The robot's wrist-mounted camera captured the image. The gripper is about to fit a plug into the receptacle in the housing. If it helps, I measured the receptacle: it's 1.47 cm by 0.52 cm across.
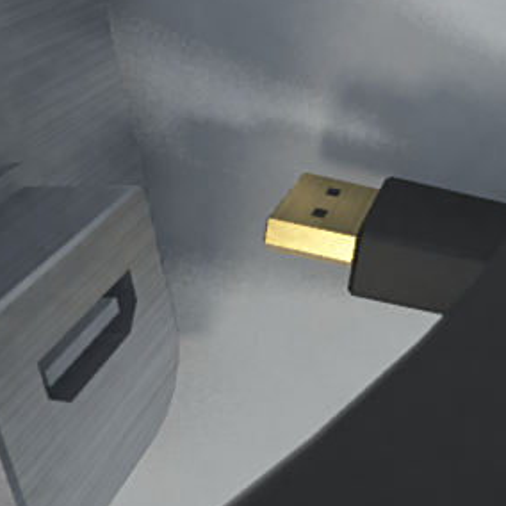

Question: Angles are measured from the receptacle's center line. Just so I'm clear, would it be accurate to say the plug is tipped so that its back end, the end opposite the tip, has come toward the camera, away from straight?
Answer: No

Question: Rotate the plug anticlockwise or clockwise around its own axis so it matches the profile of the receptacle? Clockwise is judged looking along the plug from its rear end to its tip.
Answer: Anticlockwise

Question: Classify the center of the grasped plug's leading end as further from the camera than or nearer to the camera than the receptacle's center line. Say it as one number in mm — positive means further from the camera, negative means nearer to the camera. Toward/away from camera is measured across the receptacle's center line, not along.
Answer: 23.5

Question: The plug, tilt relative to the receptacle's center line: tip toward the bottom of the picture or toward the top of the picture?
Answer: Up
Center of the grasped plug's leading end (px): (283, 212)
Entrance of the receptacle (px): (95, 339)
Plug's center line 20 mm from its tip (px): (467, 253)
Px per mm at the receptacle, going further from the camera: 6.8
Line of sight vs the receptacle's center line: 62 degrees
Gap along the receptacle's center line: 7.1 mm
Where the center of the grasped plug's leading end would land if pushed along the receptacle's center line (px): (216, 212)
